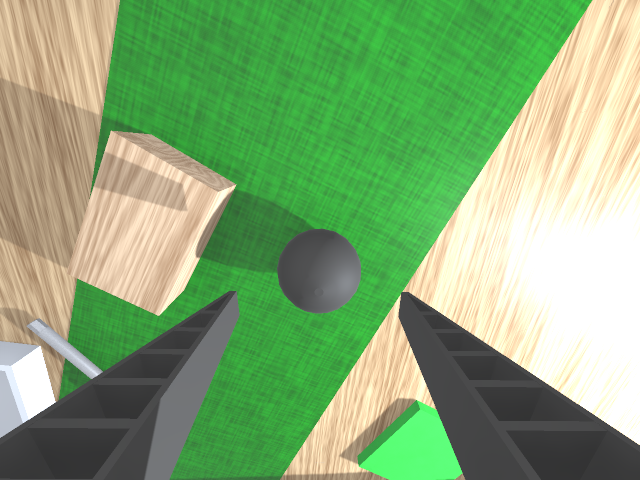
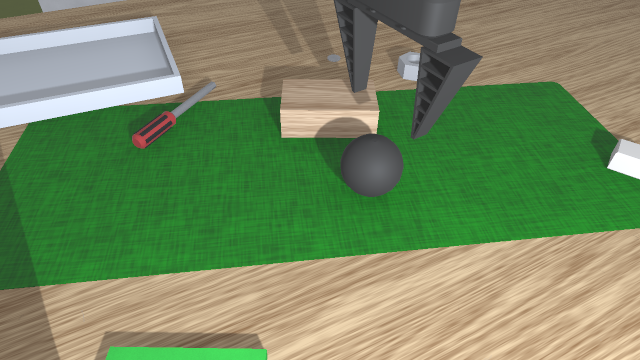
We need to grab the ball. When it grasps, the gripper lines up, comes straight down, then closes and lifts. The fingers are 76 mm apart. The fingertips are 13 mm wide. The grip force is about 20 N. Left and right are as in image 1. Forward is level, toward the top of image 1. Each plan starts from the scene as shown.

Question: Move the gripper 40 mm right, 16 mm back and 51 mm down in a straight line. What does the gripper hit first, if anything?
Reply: The ball

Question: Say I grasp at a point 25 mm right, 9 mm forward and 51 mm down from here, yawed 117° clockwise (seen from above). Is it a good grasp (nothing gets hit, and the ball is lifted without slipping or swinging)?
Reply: No.

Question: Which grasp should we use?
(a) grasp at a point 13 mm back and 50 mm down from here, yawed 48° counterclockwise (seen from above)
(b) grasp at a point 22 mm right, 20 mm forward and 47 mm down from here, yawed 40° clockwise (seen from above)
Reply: (a)

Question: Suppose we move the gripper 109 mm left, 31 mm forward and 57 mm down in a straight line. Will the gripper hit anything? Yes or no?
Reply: Yes

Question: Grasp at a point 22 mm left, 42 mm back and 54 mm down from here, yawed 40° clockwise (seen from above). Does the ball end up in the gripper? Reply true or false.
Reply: false

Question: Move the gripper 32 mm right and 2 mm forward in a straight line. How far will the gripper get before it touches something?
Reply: All the way
